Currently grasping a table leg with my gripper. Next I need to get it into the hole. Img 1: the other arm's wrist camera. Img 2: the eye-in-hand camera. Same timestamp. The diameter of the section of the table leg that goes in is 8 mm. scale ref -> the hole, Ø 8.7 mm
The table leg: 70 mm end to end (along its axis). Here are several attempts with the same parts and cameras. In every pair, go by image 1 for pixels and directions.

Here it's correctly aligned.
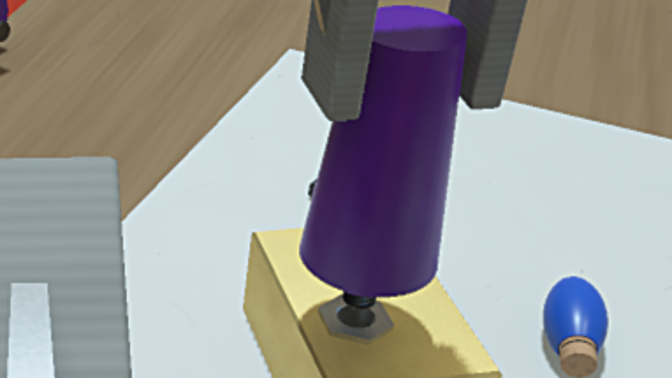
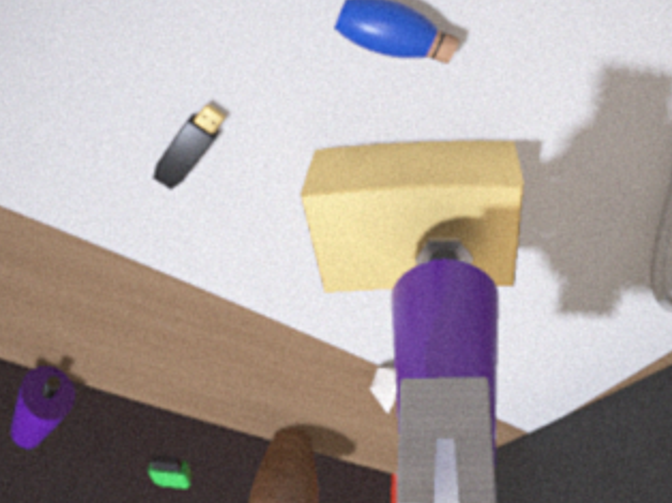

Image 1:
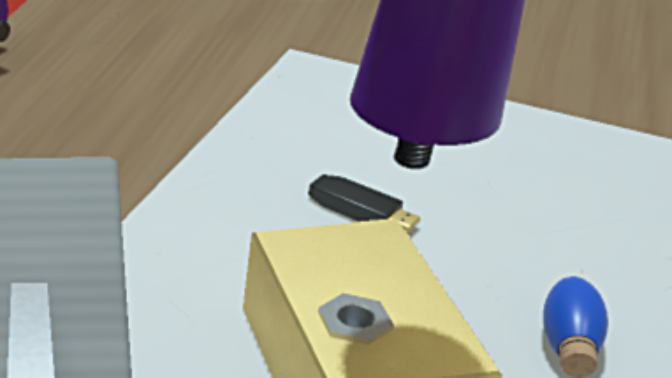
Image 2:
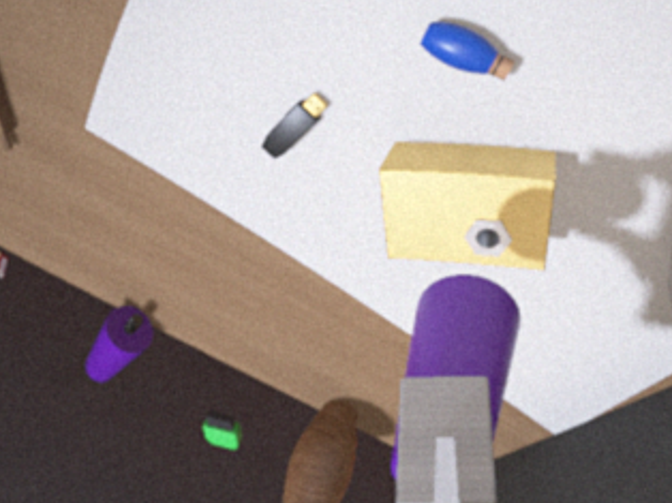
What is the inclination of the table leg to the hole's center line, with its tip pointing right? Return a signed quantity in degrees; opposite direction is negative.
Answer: -2
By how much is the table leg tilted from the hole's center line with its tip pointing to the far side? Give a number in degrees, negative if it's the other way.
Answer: -1

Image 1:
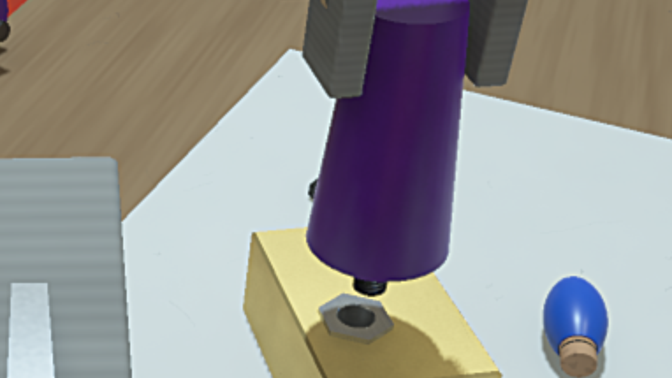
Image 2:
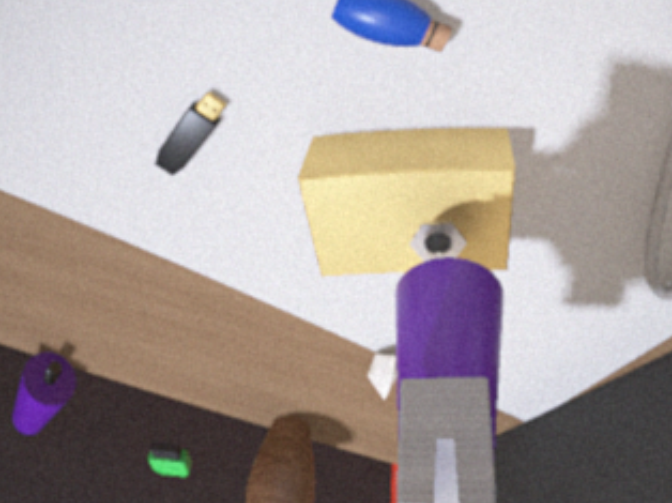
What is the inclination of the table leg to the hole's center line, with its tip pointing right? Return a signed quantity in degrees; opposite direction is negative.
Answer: 2
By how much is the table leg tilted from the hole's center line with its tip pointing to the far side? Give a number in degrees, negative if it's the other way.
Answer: 0

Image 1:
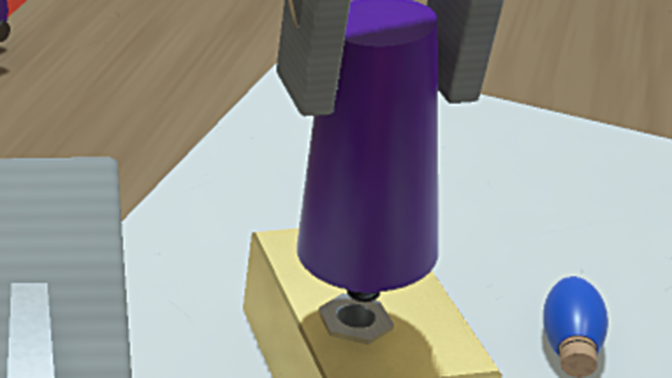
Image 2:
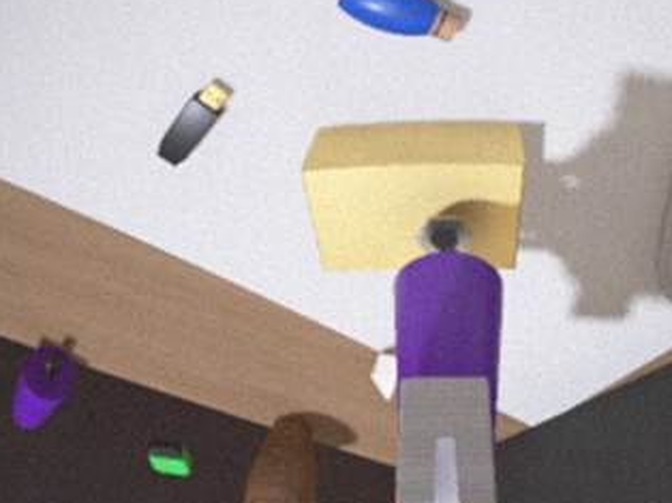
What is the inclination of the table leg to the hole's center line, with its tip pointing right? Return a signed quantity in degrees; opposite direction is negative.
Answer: 6
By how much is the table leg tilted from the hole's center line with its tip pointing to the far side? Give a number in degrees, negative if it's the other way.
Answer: 3
